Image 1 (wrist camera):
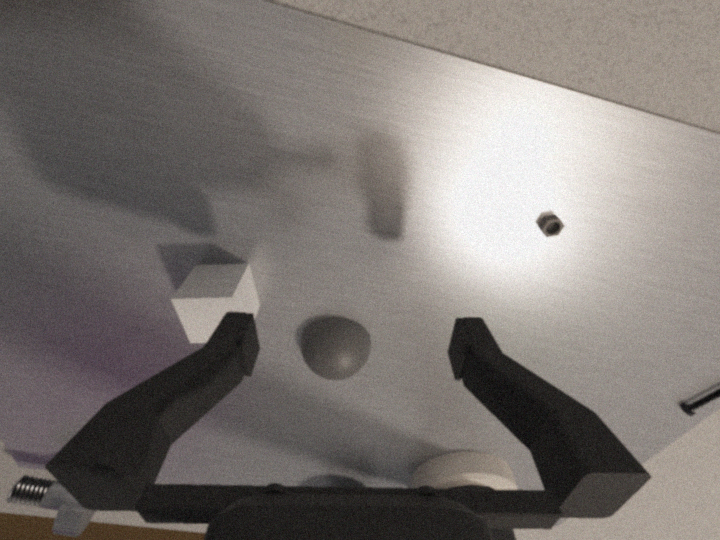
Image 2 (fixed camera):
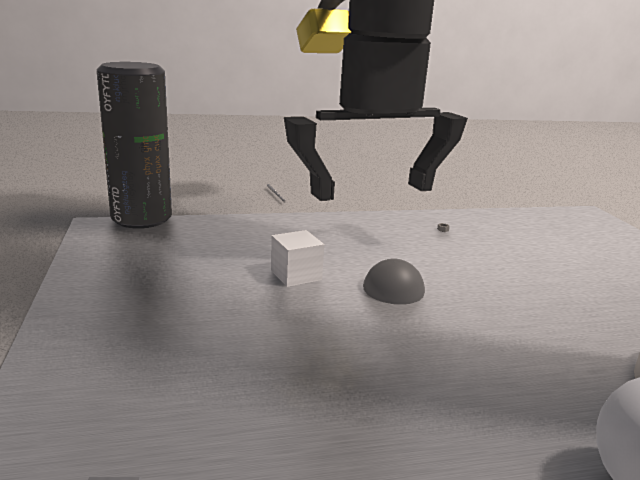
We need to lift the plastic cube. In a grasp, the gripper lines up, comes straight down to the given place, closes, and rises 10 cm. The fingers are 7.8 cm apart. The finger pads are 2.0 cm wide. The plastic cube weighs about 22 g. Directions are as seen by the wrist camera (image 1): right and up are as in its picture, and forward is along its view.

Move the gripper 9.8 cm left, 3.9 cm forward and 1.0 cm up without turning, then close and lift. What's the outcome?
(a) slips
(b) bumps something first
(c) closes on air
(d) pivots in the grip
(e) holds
b

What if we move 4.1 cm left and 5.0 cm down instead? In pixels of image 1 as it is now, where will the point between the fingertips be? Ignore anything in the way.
[252, 457]

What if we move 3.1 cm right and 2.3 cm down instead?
[431, 389]

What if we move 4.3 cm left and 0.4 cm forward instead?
[249, 331]

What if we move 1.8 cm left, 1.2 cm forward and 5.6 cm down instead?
[314, 456]

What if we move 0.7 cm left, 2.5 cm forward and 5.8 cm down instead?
[341, 445]

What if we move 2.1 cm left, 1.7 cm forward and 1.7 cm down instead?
[309, 364]

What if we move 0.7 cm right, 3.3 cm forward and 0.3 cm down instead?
[369, 326]
